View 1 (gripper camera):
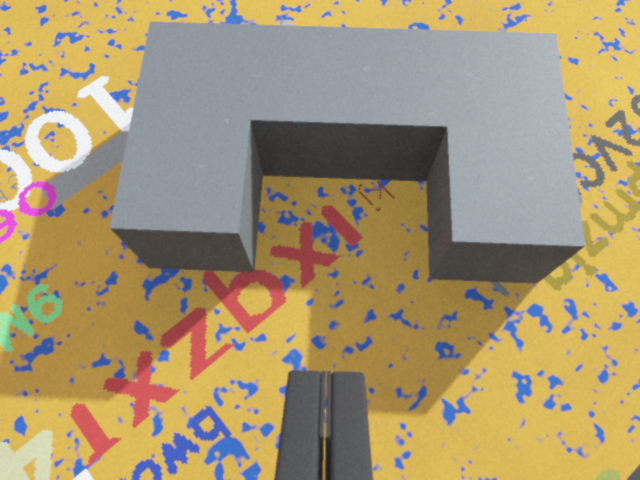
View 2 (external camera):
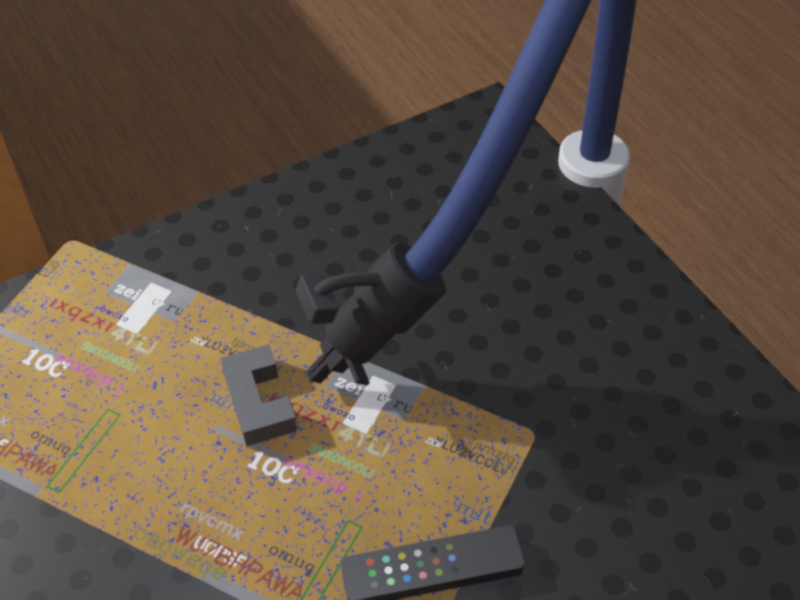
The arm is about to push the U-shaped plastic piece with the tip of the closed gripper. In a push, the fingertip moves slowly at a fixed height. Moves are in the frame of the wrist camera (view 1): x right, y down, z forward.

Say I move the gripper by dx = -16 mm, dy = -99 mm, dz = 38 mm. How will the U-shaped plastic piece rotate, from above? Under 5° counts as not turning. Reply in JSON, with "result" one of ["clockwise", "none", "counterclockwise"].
{"result": "clockwise"}
